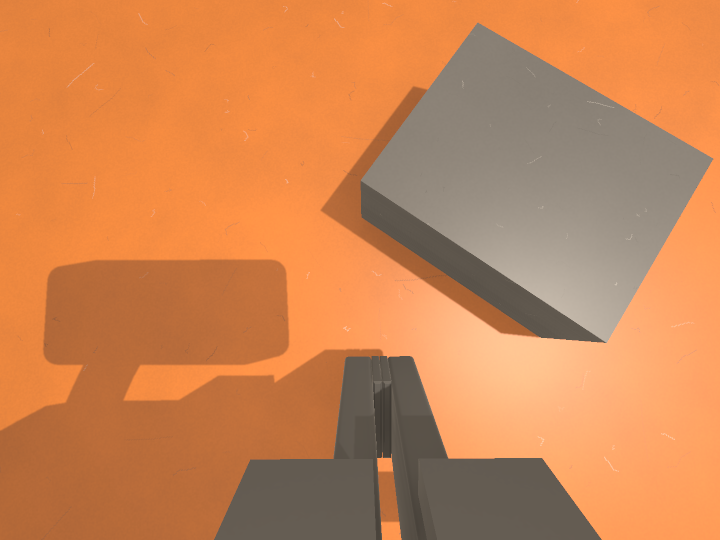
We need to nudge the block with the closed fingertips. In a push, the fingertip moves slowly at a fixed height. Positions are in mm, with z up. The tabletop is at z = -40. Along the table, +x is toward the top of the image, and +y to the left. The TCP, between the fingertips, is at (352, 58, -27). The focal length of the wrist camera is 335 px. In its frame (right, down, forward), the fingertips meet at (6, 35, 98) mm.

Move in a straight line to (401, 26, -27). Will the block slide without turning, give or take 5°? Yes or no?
Yes

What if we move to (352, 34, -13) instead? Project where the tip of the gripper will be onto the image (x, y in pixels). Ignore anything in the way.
(479, 399)

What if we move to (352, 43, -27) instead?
(432, 389)
